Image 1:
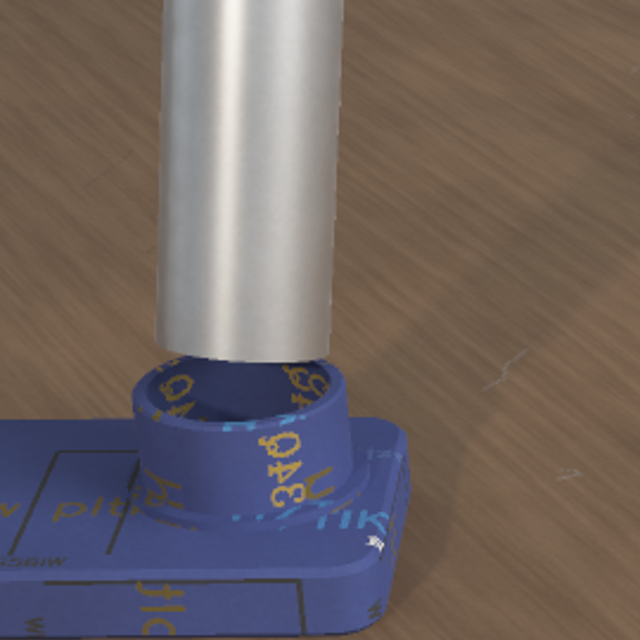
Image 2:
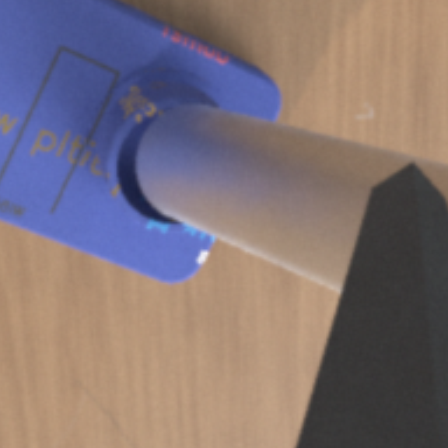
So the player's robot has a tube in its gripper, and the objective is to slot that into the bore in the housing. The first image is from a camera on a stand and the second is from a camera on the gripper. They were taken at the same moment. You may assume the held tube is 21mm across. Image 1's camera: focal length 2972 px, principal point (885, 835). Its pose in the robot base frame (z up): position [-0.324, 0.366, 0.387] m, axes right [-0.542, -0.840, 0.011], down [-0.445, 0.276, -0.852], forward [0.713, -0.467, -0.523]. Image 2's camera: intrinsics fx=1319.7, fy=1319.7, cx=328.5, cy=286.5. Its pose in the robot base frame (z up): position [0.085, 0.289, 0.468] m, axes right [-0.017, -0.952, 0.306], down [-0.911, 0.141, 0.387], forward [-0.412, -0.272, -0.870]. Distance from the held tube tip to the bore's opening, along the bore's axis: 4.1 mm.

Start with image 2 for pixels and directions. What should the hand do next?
Tilt the tube's rear end 11 degrees left and 9 degrees down in the image, pivoting on its tip. Shift the tube 2 mm left and 2 mm down in the image. Then slide it straight in.
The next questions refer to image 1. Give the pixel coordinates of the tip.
(242, 346)
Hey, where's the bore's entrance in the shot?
(238, 385)
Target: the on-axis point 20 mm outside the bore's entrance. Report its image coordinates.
(221, 230)
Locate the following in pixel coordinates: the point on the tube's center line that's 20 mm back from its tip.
(248, 182)
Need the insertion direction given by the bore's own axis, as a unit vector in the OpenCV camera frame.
[-0.01, 0.85, 0.52]
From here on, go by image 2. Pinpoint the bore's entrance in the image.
(177, 166)
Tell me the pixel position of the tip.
(191, 162)
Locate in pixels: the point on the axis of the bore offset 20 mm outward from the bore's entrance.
(202, 203)
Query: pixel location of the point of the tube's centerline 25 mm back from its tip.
(251, 182)
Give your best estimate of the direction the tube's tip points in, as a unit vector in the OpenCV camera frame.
[-0.48, -0.22, 0.85]
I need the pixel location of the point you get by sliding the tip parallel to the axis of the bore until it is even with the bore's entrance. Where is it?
(186, 155)
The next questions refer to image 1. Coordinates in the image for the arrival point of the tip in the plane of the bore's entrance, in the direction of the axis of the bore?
(246, 377)
